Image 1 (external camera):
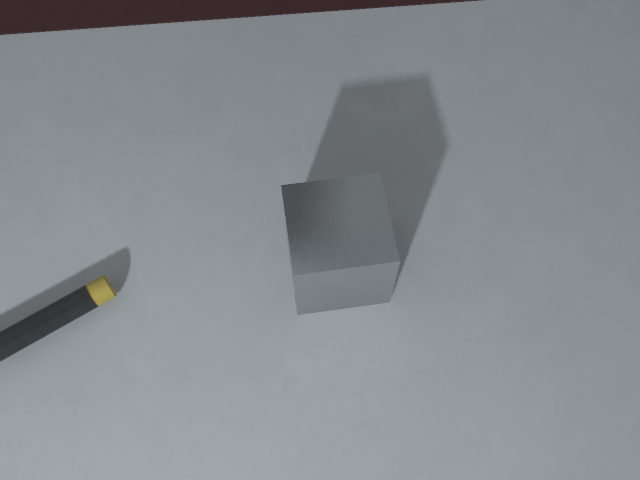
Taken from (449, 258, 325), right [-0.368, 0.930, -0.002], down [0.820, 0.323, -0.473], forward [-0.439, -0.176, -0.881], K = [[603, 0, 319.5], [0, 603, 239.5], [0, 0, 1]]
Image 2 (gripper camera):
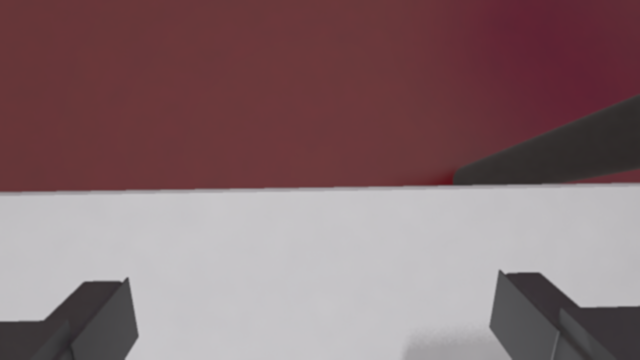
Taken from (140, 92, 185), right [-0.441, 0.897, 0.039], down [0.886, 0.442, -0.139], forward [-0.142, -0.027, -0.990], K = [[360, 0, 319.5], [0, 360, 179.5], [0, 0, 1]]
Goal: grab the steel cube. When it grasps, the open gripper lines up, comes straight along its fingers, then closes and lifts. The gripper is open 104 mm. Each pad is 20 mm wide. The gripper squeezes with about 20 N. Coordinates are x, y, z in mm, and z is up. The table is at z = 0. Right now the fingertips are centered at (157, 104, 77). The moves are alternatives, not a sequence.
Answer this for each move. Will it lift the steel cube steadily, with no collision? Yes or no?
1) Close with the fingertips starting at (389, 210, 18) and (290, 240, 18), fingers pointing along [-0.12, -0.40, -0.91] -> No
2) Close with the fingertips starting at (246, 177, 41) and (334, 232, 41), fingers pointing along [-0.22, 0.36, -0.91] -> Yes
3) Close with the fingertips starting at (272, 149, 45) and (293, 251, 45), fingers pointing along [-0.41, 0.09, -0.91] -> No
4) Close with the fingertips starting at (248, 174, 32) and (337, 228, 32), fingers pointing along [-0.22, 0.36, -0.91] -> Yes
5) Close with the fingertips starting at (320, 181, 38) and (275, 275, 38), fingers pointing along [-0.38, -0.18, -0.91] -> Yes
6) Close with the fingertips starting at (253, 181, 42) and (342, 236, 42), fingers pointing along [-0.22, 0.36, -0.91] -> Yes
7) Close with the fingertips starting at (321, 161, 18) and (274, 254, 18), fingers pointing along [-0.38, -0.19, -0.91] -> Yes
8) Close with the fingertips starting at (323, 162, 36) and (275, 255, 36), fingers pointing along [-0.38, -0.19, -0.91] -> Yes
